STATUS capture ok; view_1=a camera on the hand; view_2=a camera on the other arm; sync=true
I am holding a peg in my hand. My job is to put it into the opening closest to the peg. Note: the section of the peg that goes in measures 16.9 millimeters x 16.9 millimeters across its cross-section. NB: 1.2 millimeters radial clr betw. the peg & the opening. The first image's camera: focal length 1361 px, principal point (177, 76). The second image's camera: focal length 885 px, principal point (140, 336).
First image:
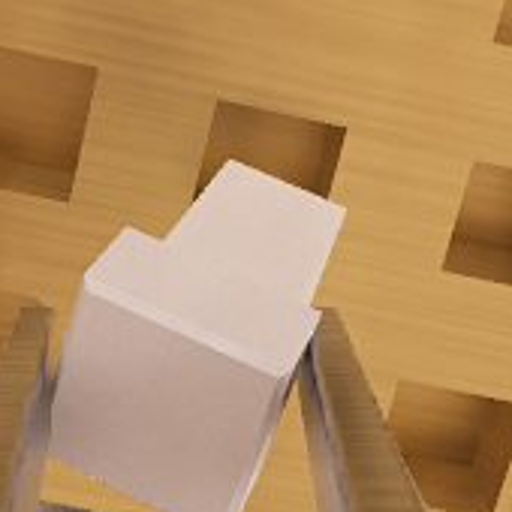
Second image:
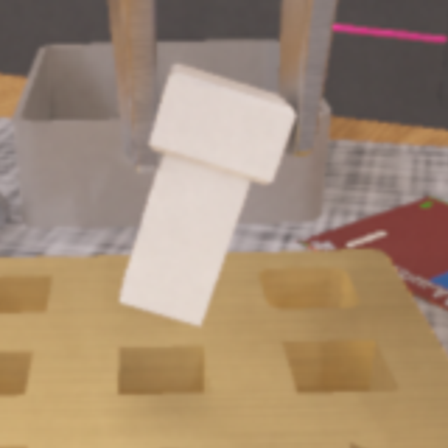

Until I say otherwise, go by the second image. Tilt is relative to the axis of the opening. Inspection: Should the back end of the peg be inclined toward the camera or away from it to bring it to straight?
The back end should be inclined 8.1° toward the camera.

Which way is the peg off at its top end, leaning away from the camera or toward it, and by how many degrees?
Away from the camera, 8.1°

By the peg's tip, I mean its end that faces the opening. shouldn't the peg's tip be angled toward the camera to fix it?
no

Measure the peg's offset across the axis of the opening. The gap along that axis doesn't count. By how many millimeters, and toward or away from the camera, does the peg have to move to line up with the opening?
3 mm toward the camera.

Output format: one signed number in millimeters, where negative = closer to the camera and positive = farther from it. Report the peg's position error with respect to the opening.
3

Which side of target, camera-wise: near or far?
Far.

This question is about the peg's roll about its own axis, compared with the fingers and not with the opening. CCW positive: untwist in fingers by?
+16.8°

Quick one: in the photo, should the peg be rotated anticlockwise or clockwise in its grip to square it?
It should be rotated anticlockwise in its grip.

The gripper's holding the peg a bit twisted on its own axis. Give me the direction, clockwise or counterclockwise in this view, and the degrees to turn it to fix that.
Counterclockwise, 16.8°

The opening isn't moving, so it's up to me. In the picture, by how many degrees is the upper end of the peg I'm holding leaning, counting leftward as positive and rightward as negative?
-17.6°

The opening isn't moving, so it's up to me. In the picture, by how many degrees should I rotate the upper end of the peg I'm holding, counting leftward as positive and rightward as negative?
17.6°

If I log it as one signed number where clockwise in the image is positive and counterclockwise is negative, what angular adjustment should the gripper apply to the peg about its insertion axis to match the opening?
-4.6°

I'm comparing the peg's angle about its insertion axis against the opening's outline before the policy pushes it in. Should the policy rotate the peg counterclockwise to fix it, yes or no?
Yes.
